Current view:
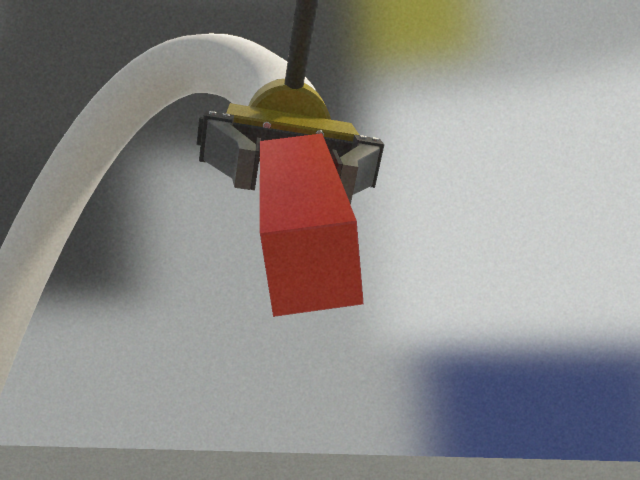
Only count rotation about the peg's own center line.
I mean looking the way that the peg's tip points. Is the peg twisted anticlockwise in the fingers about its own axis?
no
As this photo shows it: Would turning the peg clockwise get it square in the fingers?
yes
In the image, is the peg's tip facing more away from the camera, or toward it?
toward
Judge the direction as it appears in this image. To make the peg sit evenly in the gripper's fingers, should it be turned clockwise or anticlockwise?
clockwise
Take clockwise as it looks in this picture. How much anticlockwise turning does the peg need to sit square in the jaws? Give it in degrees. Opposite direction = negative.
-16
